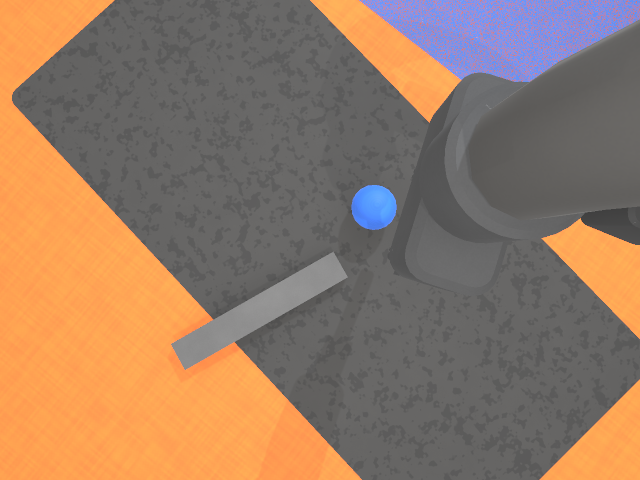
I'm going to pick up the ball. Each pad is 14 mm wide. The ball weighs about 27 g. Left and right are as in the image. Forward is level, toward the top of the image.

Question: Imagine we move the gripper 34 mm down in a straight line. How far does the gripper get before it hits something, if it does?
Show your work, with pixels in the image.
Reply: Path of the gripper's tip: [408, 215] to [400, 219]
Height above the table: 81 mm to 47 mm
Nothing is in the way.
Answer: All the way
